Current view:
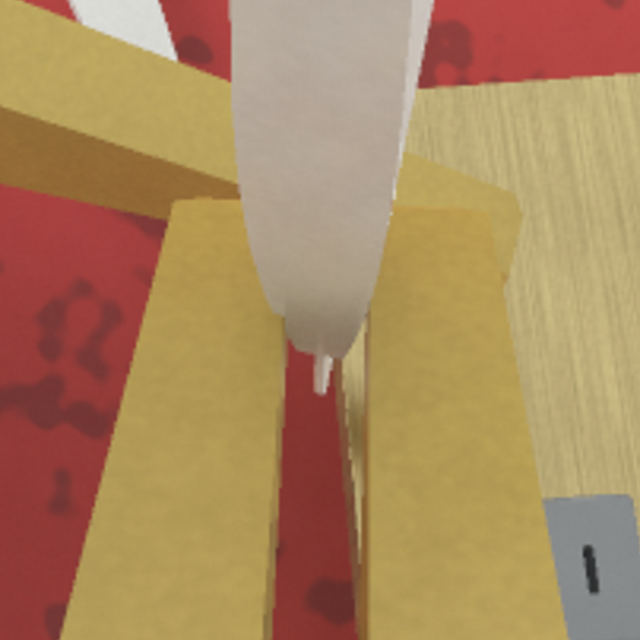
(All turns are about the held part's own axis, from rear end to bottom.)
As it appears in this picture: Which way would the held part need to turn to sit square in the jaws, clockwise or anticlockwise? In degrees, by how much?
10 degrees anticlockwise

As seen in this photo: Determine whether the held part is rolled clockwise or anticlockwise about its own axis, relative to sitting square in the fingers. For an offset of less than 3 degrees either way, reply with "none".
clockwise
